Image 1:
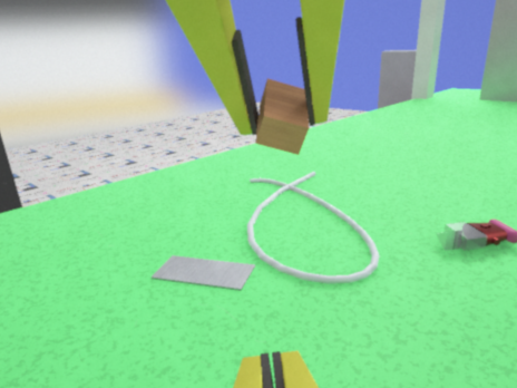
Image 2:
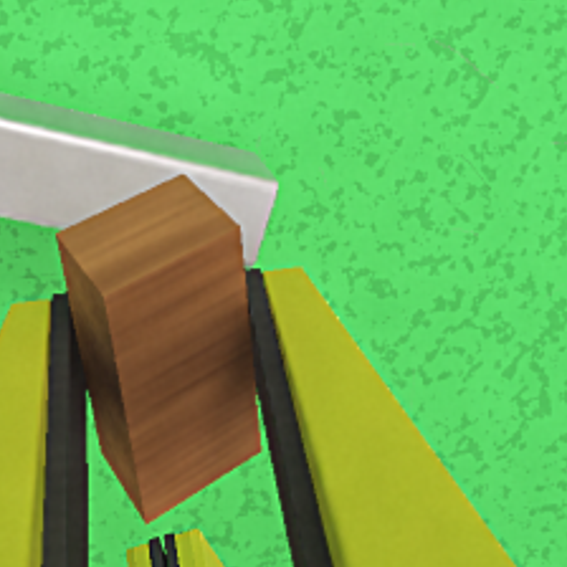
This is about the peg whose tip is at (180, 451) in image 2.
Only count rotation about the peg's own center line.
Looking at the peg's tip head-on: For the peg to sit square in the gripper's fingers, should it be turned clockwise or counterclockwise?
counterclockwise
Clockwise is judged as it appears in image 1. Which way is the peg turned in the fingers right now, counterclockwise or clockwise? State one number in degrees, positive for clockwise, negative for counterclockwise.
27
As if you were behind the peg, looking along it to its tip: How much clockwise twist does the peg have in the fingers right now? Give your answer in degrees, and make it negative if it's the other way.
-27
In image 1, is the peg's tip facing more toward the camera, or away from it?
toward
